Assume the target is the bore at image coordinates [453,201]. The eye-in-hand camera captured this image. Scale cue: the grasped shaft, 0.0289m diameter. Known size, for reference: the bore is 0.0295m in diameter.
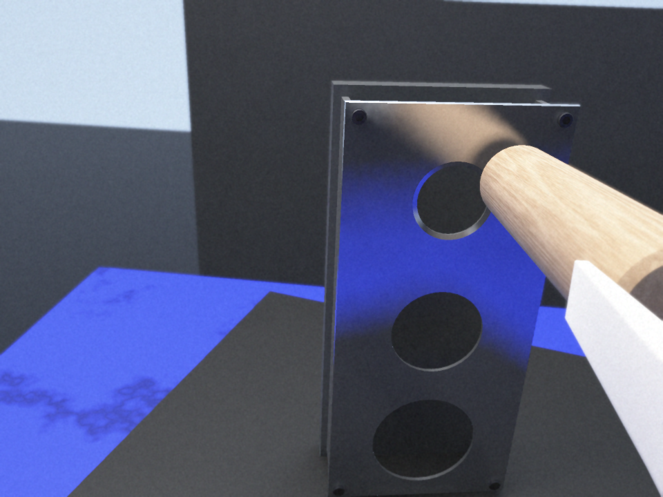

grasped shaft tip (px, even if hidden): (516, 182)
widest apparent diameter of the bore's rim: 75 px
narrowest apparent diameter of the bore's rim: 66 px
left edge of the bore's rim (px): (417, 202)
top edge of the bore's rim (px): (456, 166)
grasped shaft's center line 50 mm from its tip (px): (560, 217)
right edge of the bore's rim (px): (489, 200)
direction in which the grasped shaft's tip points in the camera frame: [0.05, -0.31, 0.95]
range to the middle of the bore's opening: 24.5 cm
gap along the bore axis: 10.2 mm
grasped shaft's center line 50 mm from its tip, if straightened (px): (577, 232)
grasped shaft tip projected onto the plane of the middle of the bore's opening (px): (507, 174)
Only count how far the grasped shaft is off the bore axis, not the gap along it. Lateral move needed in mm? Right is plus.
-20.9 mm
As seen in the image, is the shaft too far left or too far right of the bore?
Too far right
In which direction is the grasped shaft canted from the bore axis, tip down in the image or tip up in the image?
down
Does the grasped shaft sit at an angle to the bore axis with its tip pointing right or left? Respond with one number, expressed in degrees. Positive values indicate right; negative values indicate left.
7
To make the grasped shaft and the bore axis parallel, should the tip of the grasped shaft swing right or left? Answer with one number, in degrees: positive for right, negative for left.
-7
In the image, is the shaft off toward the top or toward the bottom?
Top
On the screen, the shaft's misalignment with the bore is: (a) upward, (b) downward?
(a) upward
